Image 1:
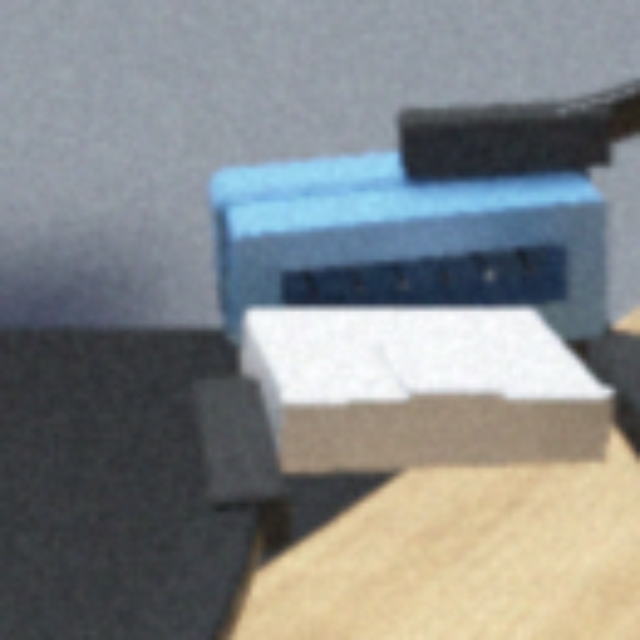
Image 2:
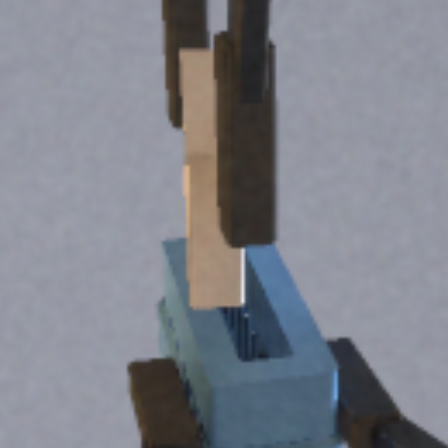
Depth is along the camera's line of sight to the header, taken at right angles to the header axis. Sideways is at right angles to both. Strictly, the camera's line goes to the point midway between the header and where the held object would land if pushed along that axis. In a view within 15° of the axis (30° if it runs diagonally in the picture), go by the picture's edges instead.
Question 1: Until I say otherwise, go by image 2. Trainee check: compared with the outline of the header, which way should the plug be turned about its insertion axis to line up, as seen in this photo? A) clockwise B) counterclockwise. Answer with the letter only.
B
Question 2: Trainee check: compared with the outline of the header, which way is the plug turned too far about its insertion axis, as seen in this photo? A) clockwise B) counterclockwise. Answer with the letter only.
A
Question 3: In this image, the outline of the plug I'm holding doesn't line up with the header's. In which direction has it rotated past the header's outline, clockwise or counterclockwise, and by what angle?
Clockwise, 8.4°.
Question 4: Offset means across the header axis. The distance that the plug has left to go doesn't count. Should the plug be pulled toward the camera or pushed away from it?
pulled
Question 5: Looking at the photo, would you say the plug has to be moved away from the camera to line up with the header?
No
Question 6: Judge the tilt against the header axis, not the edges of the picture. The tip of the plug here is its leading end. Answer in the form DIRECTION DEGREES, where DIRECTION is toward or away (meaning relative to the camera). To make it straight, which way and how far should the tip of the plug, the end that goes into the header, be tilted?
toward 4.9
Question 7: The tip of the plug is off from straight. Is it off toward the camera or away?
away
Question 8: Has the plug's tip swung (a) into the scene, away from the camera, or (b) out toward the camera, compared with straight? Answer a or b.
a
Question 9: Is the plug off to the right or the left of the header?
It's off to the left.
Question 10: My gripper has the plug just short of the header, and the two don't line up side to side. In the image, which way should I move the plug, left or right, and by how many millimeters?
Right, 4.9 mm
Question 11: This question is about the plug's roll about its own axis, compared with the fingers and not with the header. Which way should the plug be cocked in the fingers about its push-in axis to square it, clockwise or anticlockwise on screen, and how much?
anticlockwise, 8.4°
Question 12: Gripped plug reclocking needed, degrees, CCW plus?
+8.4°
